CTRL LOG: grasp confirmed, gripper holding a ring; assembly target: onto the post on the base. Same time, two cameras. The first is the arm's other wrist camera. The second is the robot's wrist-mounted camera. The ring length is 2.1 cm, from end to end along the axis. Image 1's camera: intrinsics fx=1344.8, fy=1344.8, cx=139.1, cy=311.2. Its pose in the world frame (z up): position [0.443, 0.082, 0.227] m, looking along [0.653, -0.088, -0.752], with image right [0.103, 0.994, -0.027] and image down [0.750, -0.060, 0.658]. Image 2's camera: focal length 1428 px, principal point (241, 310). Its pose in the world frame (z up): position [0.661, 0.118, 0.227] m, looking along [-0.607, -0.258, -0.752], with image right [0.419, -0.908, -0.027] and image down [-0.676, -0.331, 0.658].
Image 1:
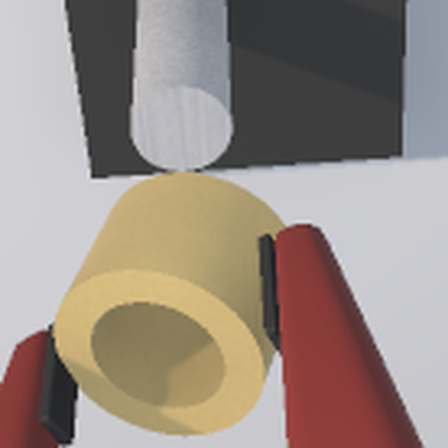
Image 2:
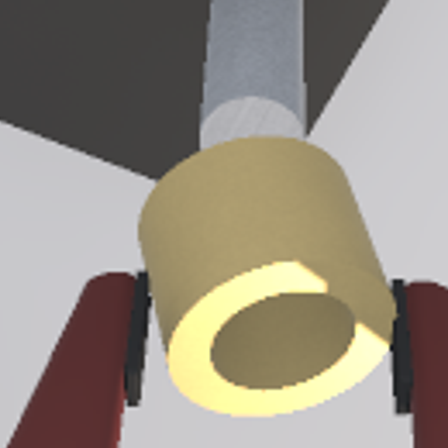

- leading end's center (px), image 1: (201, 255)
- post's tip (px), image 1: (181, 130)
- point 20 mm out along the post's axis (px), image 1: (180, 210)
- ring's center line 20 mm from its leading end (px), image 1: (160, 350)
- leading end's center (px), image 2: (245, 217)
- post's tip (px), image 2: (252, 141)
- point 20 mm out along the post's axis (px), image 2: (248, 227)
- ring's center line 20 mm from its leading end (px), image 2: (281, 334)
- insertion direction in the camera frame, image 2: [0.03, -0.66, 0.75]
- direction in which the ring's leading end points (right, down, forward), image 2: [-0.21, -0.74, 0.64]
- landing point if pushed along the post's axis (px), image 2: (249, 110)
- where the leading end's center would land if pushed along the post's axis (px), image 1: (200, 154)
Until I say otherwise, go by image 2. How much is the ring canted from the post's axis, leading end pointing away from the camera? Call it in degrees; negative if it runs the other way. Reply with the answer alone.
-7.4
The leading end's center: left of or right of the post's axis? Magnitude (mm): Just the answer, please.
left, 0.5 mm
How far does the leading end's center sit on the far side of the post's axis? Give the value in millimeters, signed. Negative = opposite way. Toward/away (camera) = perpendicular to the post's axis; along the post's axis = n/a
-5.2
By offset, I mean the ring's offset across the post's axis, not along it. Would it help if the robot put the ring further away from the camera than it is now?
Yes
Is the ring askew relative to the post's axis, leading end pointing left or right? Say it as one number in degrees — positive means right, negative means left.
-14.0
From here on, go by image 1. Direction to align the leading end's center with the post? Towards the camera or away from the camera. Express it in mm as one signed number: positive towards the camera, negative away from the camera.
4.4
